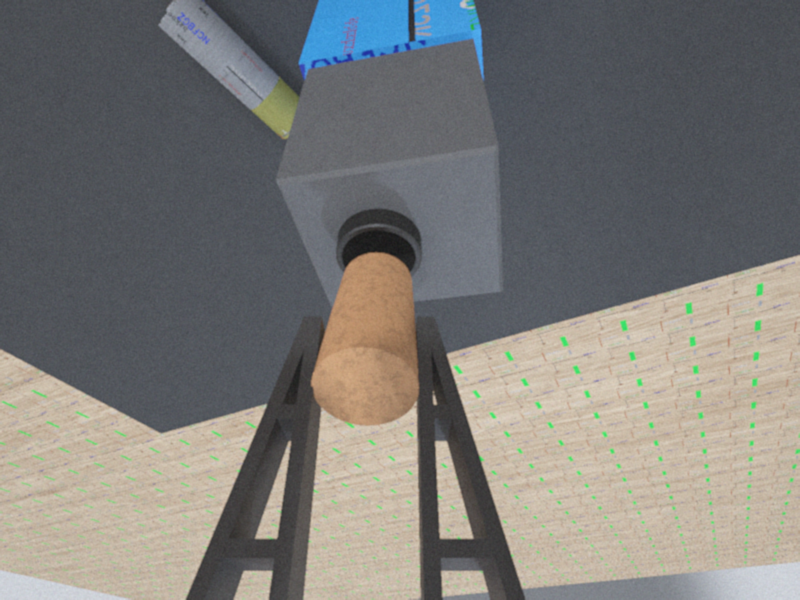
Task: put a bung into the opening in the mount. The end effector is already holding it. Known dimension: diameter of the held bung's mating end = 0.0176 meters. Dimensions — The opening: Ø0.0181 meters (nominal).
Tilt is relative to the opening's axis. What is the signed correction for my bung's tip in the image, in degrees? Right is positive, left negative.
-2.0°

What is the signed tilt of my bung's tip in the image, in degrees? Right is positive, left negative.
2.0°

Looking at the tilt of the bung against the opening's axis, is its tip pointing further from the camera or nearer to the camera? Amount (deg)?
Further, 14.6°

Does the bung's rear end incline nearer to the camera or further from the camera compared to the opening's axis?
Nearer

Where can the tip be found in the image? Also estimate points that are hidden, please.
(377, 283)

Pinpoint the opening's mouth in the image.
(378, 258)

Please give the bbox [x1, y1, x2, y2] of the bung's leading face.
[343, 252, 411, 311]

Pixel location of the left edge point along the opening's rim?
(341, 256)

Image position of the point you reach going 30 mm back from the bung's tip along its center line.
(367, 371)

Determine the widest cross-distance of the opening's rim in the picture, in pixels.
74 px

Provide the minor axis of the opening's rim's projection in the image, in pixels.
53 px

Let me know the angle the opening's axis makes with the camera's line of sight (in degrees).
44.0°

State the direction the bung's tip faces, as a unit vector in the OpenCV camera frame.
[0.02, -0.56, 0.83]

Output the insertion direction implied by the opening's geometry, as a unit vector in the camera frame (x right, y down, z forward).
[0.01, -0.75, 0.66]

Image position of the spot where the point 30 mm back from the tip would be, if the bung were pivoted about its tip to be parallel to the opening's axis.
(371, 397)

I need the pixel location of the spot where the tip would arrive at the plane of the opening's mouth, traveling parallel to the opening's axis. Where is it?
(378, 258)

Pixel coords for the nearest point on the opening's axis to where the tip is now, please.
(377, 283)
